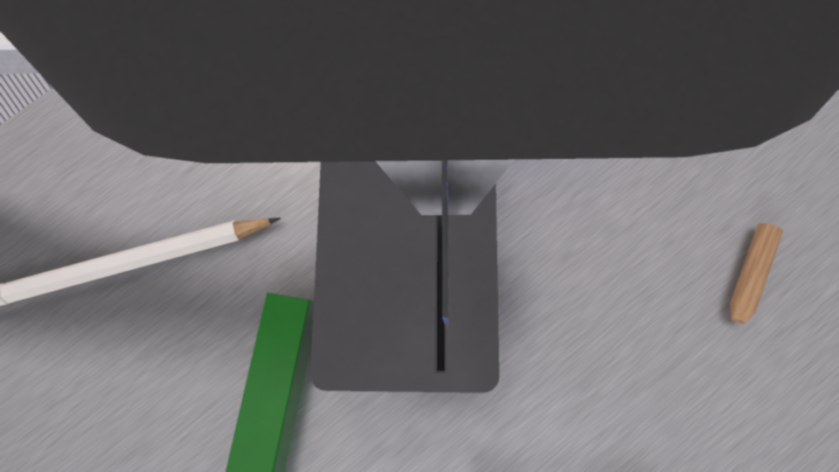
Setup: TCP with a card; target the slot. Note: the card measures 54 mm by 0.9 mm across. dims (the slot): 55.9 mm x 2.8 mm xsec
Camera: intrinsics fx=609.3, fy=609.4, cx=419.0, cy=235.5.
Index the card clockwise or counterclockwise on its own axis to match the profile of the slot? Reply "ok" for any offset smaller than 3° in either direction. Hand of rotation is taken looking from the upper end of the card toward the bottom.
ok
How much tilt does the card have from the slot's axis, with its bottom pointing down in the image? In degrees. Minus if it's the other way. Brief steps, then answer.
Bottom at (447,240)
50 mm back along its center line: (446,204)
If it were straight, that would be at (446,194)
The difference has a component of 10.2 px down in the image
At about 4.22 px/mm, that's 10.2 / 4.22 = 2.4 mm
Its upper end leans asin(2.4 / 50) = 3° that way, so its bottom points up in the image
So: -3
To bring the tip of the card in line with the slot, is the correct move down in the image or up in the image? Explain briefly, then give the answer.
Bottom at (447,240), slot at (440,291)
Gap along the axis ≈ 33.3 mm
Pushed straight in, it lands at (447,259)
Its miss has a component of 31.2 px up in the image
Scale that way ≈ 2.75 px/mm
Offset = 31.2 / 2.75 = 11.3 mm
So: Down
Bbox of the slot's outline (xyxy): [436, 215, 444, 371]
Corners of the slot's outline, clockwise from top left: (437,215), (444,215), (444,371), (436,371)
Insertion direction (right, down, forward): [0.05, 0.22, 0.97]
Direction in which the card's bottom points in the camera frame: [0.05, 0.17, 0.98]
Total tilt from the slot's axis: 3°
